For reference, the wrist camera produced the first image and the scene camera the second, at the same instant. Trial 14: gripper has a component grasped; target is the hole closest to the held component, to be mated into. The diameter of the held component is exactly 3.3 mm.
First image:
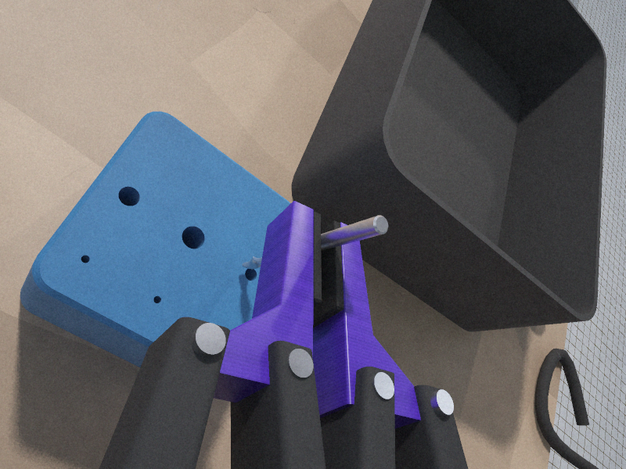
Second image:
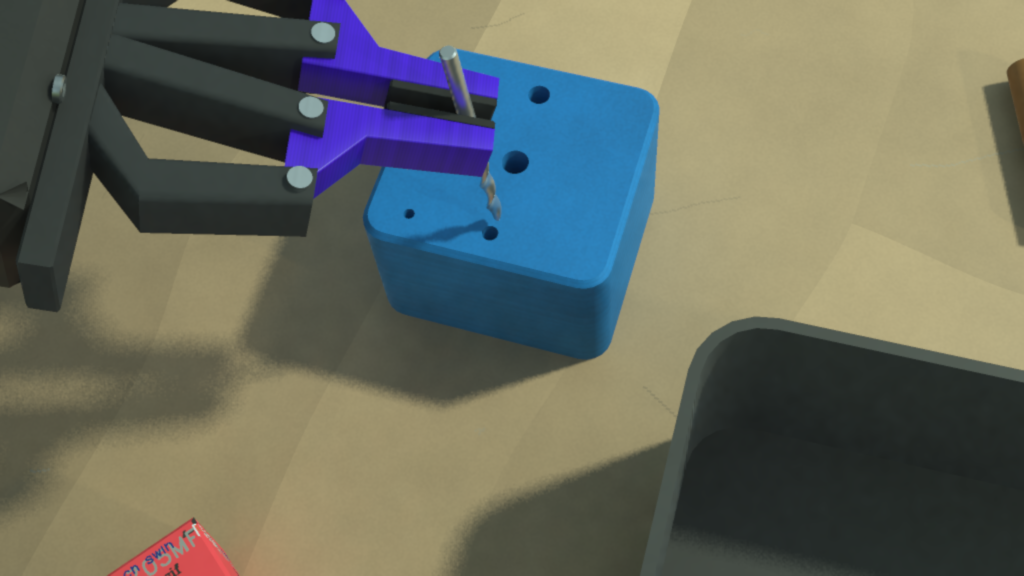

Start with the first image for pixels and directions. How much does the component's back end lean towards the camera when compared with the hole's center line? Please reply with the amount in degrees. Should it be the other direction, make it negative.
4
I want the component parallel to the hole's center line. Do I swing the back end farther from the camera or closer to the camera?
Farther
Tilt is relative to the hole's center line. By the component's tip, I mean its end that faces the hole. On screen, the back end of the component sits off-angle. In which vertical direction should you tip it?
Up
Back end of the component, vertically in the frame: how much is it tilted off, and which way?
3°, down
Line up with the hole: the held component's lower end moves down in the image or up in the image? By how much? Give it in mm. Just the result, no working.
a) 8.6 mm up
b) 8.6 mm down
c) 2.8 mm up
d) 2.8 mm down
d
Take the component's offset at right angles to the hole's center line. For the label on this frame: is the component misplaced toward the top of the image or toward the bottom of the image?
Top
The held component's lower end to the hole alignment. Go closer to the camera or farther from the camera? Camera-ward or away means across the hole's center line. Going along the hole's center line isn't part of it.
Farther
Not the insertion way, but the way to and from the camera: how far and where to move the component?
1.5 mm farther from the camera
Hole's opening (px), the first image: (251,274)
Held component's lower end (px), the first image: (247,264)
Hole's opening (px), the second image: (490,233)
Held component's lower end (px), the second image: (496,215)
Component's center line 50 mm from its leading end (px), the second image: (454,74)
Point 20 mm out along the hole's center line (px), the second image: (482,186)
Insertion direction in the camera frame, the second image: [0.06, 0.45, 0.89]
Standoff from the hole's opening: 2.9 mm
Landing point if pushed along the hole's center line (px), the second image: (497,221)
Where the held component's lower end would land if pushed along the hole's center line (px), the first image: (242,266)
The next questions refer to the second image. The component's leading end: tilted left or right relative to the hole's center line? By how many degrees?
Right, 5°
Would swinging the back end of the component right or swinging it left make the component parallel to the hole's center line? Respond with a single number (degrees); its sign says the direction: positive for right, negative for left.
5
